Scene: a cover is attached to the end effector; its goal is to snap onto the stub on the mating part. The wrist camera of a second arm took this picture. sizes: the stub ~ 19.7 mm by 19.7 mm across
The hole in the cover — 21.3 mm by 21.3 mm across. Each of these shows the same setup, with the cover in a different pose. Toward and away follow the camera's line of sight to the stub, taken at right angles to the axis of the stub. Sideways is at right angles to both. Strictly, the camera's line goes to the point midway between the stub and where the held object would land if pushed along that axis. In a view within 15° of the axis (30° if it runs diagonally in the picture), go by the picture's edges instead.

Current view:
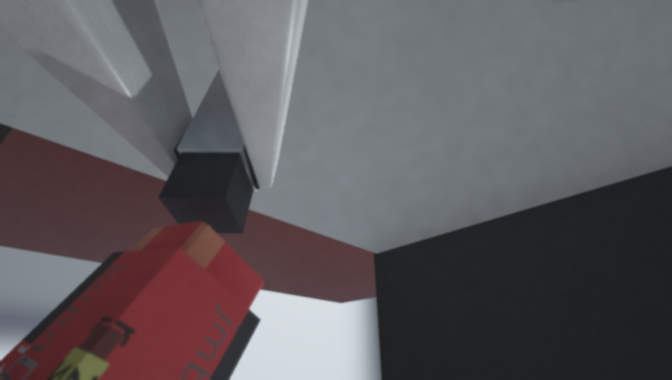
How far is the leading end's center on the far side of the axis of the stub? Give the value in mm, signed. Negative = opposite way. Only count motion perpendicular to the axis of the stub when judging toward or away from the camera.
3.2
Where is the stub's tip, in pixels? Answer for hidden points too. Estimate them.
(203, 217)

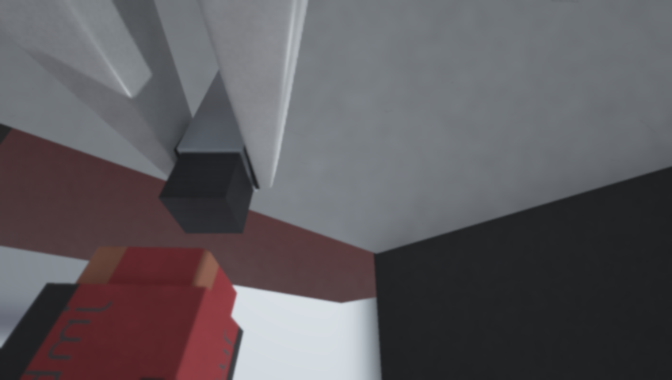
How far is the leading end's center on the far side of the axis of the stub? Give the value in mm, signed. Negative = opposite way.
1.8
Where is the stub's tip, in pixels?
(203, 217)

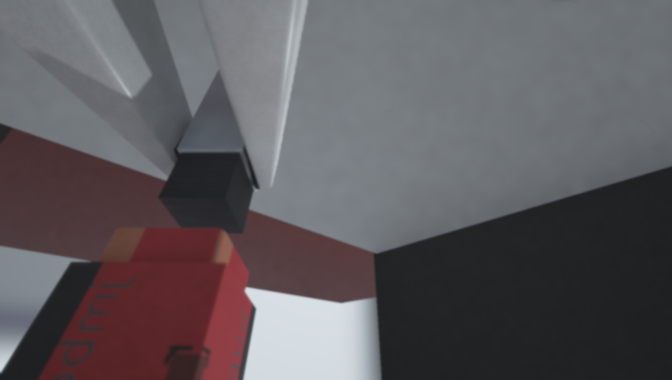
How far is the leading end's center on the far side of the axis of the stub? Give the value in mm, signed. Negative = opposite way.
0.0
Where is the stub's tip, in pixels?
(203, 217)

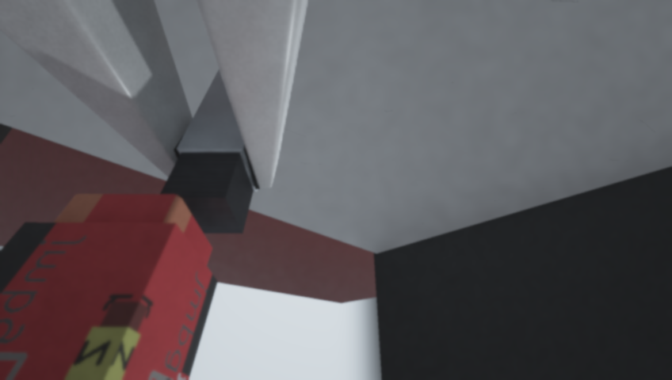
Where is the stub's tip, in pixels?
(203, 217)
